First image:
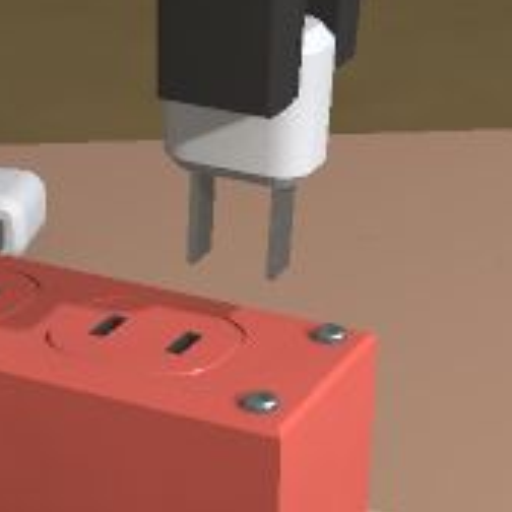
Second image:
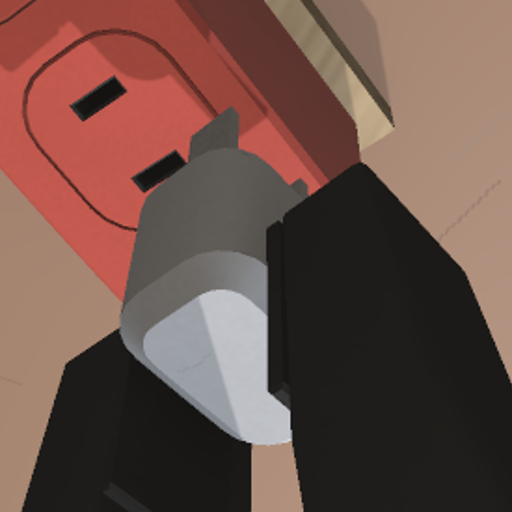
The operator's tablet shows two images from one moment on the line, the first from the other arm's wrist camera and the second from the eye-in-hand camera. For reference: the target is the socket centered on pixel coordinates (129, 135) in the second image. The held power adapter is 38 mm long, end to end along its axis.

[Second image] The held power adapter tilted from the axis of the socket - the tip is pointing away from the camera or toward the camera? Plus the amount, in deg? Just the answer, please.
Toward, 1 deg

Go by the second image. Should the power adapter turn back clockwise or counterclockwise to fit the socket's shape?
clockwise

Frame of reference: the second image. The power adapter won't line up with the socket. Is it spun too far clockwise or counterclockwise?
It's spun 4° too far counterclockwise.

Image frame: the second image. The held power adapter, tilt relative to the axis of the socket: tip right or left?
Left

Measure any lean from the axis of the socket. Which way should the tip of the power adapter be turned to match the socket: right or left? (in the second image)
Right

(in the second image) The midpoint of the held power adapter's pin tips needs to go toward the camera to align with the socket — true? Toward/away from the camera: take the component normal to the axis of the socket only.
No
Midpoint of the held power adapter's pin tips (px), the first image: (237, 265)
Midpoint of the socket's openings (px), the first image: (145, 334)
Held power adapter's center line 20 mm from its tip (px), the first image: (245, 138)
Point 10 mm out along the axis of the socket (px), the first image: (145, 272)
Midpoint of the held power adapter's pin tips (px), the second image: (250, 160)
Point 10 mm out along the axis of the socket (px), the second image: (116, 173)
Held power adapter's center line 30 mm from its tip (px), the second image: (246, 317)
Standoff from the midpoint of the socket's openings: 8 mm
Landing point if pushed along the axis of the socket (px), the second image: (252, 130)
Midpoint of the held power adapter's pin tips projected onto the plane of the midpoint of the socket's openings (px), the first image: (237, 312)

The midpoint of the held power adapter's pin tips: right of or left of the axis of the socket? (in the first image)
Right

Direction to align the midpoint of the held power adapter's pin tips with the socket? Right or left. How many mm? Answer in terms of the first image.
Left, 14 mm

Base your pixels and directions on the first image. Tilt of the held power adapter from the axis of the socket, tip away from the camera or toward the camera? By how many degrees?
0 deg

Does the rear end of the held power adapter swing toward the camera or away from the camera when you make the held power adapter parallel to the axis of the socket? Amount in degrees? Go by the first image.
0 deg
